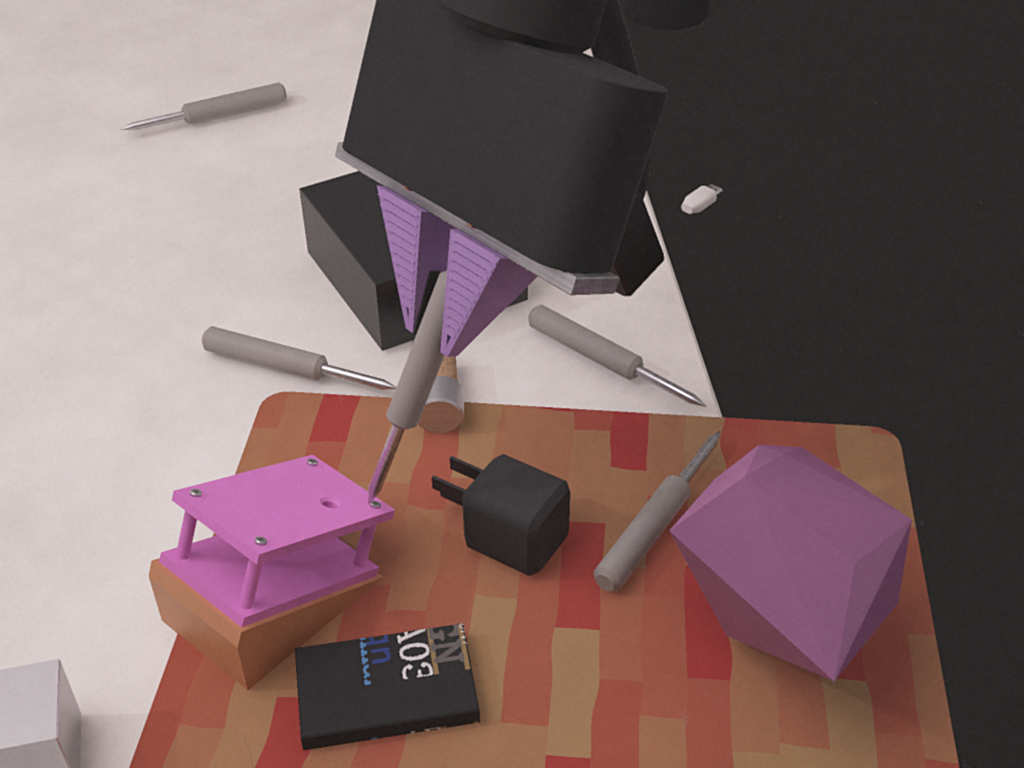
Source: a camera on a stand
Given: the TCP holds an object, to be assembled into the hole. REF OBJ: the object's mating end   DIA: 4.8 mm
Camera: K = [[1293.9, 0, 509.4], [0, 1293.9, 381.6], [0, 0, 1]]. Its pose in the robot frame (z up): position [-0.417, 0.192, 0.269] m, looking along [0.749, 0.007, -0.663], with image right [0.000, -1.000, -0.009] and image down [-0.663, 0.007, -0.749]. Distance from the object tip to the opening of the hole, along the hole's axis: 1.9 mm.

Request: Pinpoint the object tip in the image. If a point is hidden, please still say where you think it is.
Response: (368, 504)
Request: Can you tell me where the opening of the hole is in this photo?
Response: (330, 502)
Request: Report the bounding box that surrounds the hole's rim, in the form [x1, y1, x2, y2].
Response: [322, 498, 338, 506]
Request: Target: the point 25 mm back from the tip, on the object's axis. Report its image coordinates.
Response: (389, 450)
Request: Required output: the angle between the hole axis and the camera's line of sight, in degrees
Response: 62
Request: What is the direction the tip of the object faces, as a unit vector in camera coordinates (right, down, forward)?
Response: [-0.35, 0.83, 0.42]
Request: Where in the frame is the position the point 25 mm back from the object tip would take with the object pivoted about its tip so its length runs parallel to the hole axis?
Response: (384, 445)
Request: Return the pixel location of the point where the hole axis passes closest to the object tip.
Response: (331, 498)
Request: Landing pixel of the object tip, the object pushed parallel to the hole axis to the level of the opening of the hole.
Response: (367, 508)
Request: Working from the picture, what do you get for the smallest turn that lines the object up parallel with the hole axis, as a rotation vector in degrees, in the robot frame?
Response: [-4, 5, 3]
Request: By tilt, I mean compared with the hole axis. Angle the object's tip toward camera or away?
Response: toward
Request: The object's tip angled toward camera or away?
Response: away
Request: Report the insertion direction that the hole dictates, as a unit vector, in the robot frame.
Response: [-0.32, 0.28, -0.90]
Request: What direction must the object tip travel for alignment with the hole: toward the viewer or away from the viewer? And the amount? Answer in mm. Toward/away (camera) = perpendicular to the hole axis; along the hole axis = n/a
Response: 2.9 mm toward
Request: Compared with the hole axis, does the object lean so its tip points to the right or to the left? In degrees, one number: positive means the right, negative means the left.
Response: -5
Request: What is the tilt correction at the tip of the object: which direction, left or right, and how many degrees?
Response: Right, 5°
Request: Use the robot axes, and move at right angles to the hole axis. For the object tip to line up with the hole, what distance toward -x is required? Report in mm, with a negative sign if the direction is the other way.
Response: 1.4
